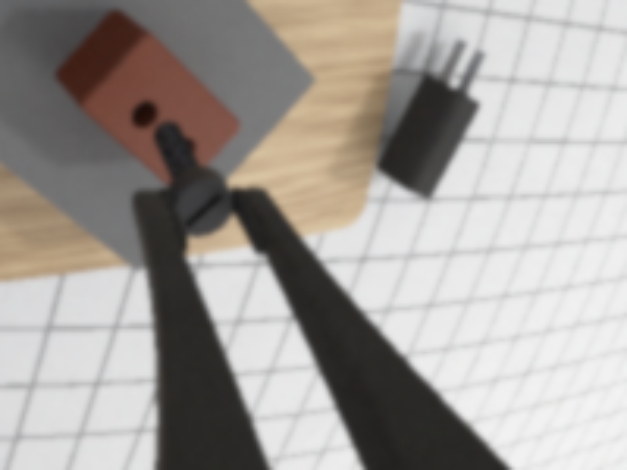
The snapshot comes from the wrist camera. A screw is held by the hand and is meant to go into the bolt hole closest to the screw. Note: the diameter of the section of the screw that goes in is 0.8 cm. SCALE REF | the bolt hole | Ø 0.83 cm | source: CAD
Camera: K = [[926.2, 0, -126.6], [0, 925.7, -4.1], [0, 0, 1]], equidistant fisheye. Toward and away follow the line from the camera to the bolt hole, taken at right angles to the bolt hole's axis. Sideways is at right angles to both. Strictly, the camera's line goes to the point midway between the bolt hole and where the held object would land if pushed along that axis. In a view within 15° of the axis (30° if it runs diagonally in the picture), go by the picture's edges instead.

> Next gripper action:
Swing the screw's tail end 9° up in the image and 8° farther from the camera, pivoting on its tip. Shift the screw 1 mm down in the image and 1 mm farther from the camera. Then slide it straight in.

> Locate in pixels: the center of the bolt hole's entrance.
[144, 114]

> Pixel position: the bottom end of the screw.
[167, 133]

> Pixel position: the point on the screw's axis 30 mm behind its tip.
[193, 189]

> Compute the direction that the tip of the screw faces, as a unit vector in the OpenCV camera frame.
[0.08, -0.30, 0.95]

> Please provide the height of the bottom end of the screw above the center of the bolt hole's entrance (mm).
15 mm

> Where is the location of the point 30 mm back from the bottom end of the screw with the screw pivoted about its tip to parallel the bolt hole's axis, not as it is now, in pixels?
[219, 185]

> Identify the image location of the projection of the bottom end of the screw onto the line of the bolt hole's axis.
[166, 136]

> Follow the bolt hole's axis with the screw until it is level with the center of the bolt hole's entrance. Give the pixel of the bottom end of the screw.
[144, 112]

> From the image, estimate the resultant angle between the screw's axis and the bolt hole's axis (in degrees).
12°
